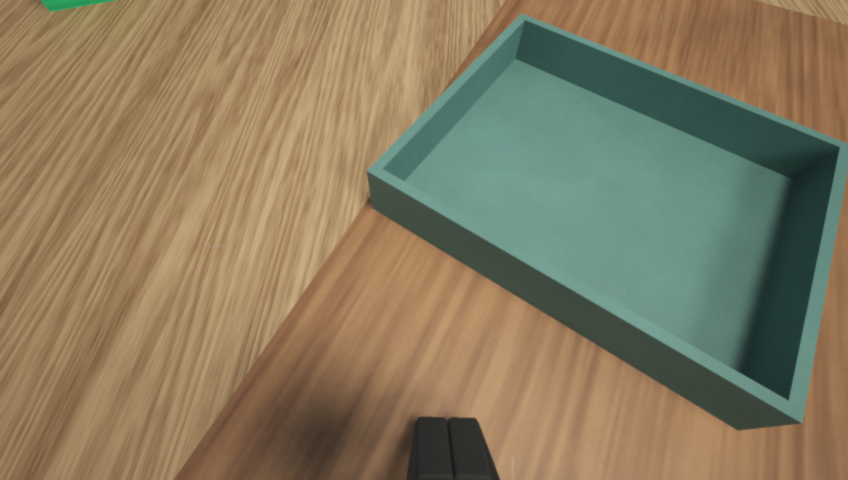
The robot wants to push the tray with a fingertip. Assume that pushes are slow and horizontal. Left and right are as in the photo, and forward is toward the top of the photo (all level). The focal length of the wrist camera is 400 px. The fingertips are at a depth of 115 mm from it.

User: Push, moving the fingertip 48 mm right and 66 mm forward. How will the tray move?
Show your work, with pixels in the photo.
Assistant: The push goes from (446, 439) to (570, 241).
In the photo, it goes mostly up.
The center of mass is at (601, 185).
The push's line passes through the center of mass.
Pushing up, through the center of mass, slides it with almost no turn.
Answer: It slides along with almost no turn.
